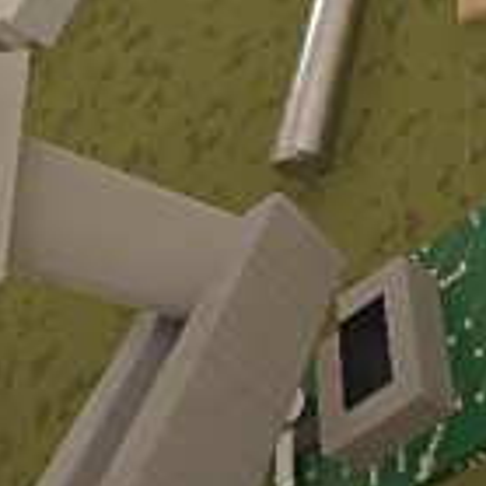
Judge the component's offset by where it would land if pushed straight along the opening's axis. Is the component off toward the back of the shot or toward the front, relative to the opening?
Toward the front
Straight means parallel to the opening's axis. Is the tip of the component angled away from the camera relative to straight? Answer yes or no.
yes
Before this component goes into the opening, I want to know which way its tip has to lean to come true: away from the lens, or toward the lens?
Toward the lens
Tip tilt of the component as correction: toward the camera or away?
As correction, the tip should be tilted 2° toward the camera.
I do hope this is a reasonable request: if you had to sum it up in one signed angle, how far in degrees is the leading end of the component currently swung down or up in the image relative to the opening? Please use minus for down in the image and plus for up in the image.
+6°
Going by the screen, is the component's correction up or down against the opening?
The correction is down on the screen.
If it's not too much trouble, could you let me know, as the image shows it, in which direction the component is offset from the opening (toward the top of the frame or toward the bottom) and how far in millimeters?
Toward the top of the frame, 2.8 mm
